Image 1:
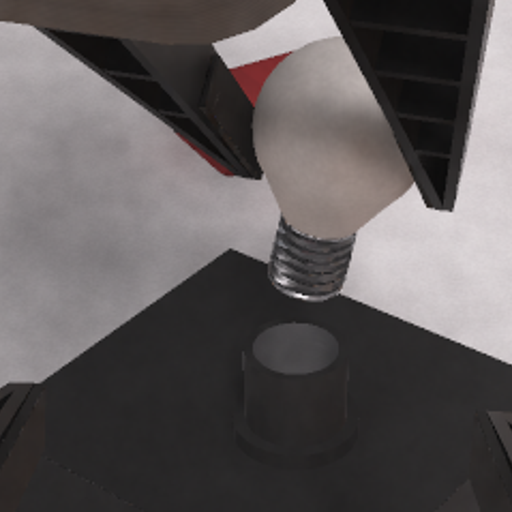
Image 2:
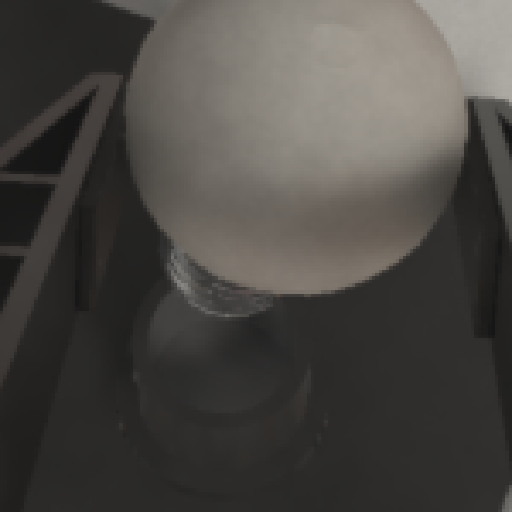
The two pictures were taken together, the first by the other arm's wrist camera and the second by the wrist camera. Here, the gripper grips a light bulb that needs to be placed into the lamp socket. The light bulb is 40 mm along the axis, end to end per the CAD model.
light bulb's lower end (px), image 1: (305, 278)
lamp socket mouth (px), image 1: (295, 348)
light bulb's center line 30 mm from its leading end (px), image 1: (346, 109)
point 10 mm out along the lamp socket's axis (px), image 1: (295, 294)
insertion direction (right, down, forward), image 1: [0.05, 0.81, 0.59]
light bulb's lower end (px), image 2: (226, 255)
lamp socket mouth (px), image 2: (222, 340)
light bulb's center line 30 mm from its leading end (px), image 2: (304, 105)
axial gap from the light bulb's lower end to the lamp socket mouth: 10.2 mm
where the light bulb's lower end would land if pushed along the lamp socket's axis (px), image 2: (226, 297)
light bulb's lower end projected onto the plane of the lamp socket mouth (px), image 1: (304, 333)
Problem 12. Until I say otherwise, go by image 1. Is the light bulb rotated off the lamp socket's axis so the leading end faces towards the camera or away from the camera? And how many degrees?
away, 3 deg
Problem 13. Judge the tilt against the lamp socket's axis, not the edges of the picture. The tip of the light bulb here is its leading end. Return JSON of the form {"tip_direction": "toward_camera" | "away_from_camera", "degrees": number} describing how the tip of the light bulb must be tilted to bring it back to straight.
{"tip_direction": "toward_camera", "degrees": 3}
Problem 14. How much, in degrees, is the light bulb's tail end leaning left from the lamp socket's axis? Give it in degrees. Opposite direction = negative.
-11
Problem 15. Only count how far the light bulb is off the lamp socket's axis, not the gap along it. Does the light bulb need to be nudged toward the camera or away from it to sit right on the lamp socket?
Toward it
